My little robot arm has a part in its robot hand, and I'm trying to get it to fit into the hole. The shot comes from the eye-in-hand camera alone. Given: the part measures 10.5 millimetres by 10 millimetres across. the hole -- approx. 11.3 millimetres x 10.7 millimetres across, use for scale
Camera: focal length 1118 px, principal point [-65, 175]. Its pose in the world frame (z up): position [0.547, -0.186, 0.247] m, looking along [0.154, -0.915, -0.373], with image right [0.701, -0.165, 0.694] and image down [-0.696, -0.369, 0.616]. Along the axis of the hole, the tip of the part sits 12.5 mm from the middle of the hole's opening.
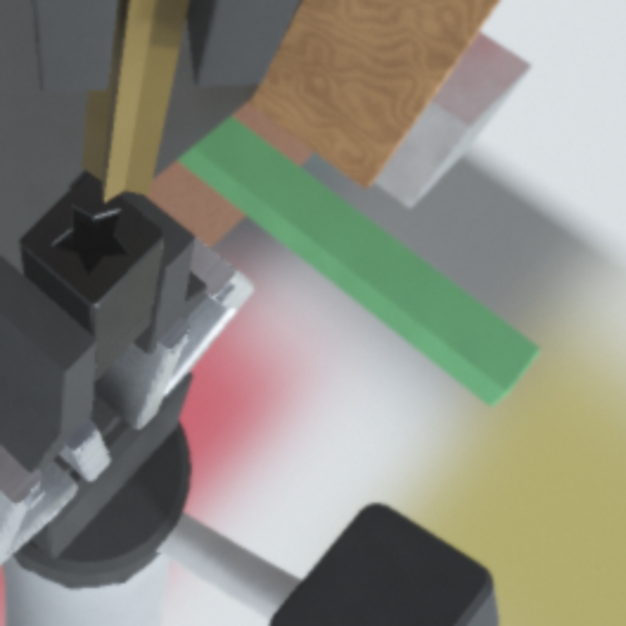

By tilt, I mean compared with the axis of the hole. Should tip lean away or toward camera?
away
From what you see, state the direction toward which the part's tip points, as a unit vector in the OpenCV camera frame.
[0.08, 0.46, 0.89]
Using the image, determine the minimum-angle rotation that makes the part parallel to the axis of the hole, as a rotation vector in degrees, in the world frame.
[0, 0, 3]
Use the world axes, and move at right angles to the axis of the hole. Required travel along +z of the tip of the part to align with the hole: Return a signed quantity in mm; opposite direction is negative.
0.5
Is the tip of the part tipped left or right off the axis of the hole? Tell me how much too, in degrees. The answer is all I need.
Left, 2 degrees
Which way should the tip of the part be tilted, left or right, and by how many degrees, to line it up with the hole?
Right, 2 degrees
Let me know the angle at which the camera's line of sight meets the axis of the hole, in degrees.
23 degrees
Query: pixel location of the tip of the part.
[119, 172]
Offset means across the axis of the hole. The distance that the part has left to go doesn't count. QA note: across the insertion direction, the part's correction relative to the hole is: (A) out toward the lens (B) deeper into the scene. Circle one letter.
A
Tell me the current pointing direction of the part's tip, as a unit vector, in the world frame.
[-0.13, -0.99, 0.01]
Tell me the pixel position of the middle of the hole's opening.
[91, 237]
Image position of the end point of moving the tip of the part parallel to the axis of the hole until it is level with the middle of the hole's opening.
[117, 207]
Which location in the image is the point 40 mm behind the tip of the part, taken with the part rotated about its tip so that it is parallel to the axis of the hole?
[130, 18]
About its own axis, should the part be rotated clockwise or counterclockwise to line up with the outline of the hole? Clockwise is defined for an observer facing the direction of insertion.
Counterclockwise
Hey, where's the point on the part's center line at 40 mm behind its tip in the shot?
[144, 9]
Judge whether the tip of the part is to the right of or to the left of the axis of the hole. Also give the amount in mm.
Right, 3.7 mm
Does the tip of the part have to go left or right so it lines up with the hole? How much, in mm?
Left, 3.7 mm
